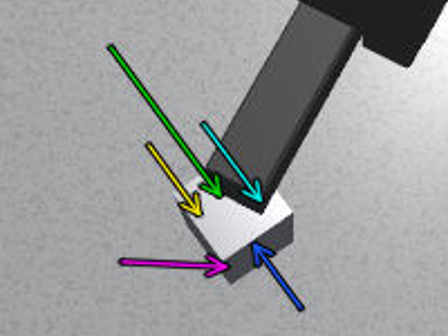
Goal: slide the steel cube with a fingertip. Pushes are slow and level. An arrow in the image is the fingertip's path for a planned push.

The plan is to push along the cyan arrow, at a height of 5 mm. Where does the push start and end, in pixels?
From (203, 123) to (260, 200)

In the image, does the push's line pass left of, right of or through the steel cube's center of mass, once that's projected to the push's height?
Right of it

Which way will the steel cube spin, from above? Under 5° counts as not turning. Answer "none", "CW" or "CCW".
CW
